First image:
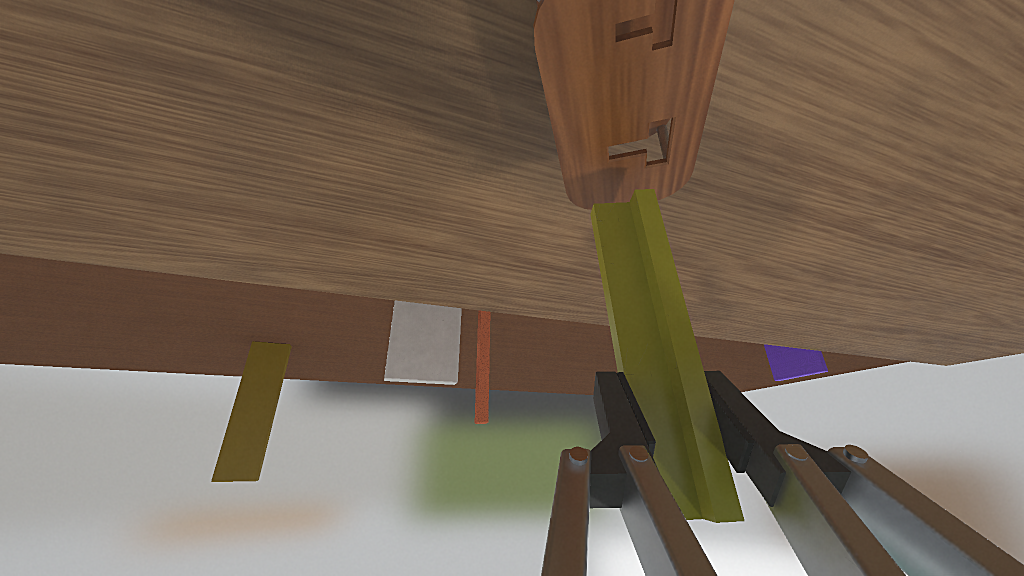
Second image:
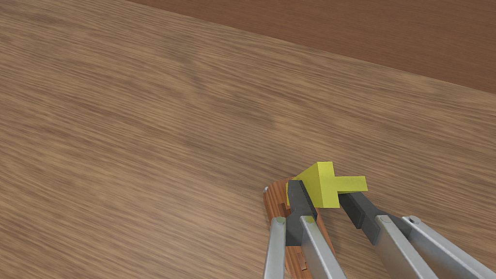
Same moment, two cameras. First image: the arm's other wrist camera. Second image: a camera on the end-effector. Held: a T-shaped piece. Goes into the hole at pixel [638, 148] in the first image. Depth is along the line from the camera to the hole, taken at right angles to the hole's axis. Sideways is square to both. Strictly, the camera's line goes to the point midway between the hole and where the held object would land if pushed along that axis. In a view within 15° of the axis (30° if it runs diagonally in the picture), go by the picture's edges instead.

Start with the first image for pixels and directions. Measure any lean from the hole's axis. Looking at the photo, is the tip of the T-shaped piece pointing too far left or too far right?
It's pointing too far left.

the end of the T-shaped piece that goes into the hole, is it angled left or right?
left

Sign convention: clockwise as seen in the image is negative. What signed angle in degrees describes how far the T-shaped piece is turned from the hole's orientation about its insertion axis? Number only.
-15.1

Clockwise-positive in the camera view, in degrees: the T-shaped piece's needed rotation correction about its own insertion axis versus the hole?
-15.1°

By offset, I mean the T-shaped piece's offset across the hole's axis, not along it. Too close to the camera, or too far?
Too far.

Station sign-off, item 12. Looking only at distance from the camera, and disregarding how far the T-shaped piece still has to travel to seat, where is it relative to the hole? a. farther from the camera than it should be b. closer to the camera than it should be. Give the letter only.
a

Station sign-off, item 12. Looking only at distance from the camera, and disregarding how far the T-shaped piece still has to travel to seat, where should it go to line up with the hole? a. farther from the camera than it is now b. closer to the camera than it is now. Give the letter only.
b

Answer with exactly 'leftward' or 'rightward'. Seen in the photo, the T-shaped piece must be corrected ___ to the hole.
rightward

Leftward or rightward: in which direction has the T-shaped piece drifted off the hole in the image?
Leftward
